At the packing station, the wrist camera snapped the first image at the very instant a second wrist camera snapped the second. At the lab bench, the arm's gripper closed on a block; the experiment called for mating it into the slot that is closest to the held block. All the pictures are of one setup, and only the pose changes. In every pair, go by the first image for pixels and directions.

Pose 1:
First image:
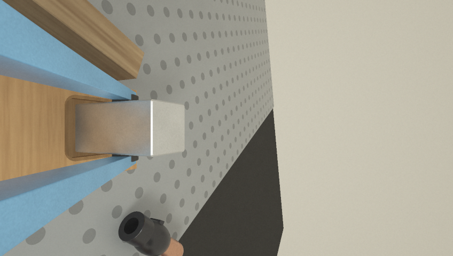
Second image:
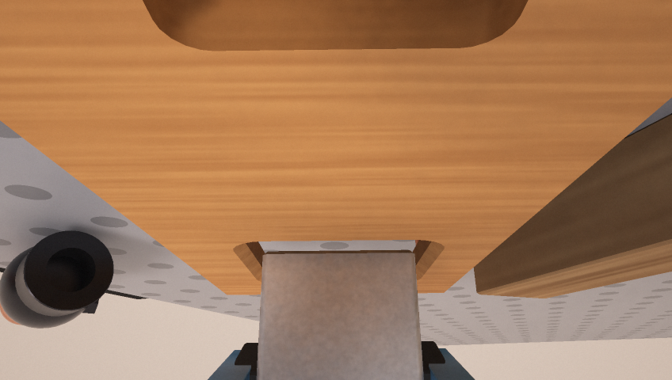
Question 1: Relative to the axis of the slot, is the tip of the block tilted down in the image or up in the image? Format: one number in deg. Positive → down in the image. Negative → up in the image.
0
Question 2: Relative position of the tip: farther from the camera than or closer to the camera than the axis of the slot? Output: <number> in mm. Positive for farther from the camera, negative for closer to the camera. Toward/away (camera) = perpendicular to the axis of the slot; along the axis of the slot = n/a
0
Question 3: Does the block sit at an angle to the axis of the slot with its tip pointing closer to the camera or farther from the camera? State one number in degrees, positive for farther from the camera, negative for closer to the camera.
0
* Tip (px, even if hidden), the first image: [96, 127]
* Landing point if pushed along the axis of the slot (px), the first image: [96, 127]
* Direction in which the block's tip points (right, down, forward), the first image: [-0.91, 0.00, 0.41]

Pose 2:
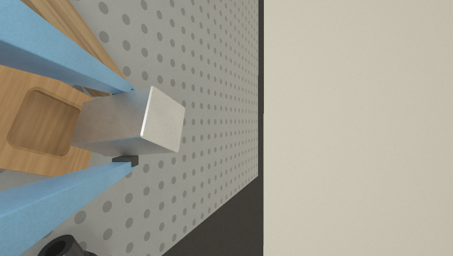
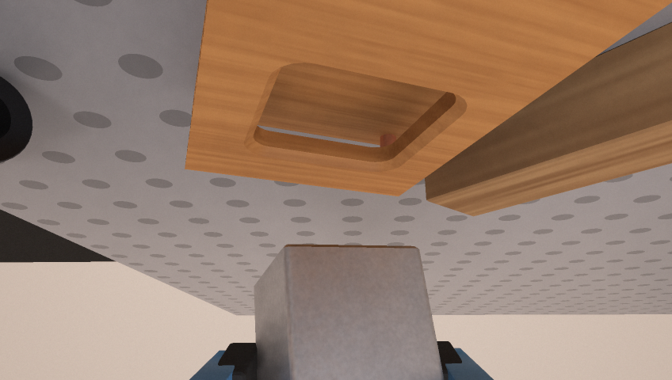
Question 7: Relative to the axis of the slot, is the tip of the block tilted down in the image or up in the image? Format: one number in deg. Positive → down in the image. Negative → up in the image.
6
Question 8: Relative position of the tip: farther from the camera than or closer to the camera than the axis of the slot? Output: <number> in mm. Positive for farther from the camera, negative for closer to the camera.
12
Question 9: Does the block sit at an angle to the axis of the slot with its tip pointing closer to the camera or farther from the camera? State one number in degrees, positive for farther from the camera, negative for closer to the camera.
5
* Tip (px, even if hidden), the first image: [97, 130]
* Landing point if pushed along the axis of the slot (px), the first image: [69, 130]
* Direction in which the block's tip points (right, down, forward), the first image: [-0.89, 0.10, 0.45]

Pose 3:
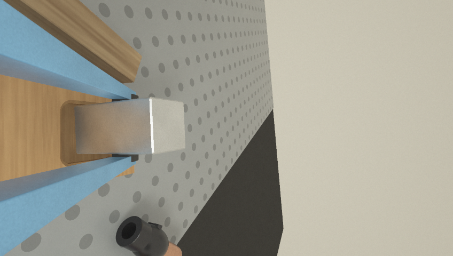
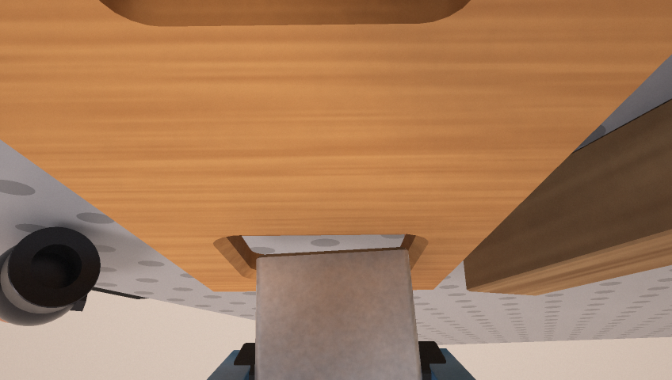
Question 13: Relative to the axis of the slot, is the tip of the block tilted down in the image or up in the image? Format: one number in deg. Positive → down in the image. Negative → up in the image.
2
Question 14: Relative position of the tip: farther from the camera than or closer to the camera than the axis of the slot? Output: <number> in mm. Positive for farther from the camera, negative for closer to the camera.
2
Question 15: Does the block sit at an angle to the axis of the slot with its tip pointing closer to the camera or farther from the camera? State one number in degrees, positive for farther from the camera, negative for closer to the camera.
0
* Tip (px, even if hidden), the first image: [96, 129]
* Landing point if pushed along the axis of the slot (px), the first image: [95, 129]
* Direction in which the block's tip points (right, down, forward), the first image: [-0.91, 0.04, 0.41]

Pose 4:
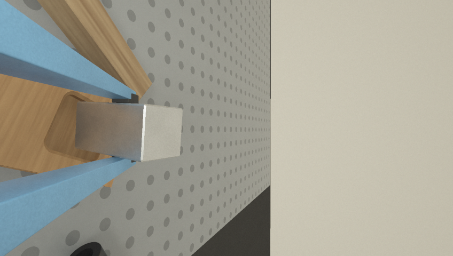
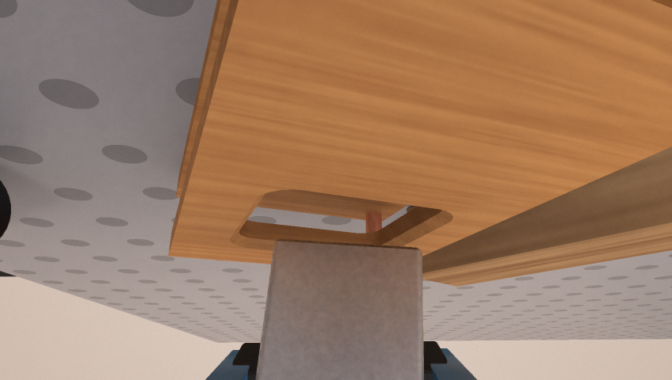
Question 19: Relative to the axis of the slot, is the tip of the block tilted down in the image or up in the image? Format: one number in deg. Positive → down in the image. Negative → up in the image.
-4
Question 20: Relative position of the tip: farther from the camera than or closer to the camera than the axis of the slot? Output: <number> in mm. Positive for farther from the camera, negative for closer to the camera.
5
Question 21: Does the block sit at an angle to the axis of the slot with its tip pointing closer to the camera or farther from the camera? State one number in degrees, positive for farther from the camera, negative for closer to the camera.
5
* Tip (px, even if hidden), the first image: [98, 125]
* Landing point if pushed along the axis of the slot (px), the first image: [91, 125]
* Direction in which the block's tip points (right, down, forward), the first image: [-0.87, -0.08, 0.48]
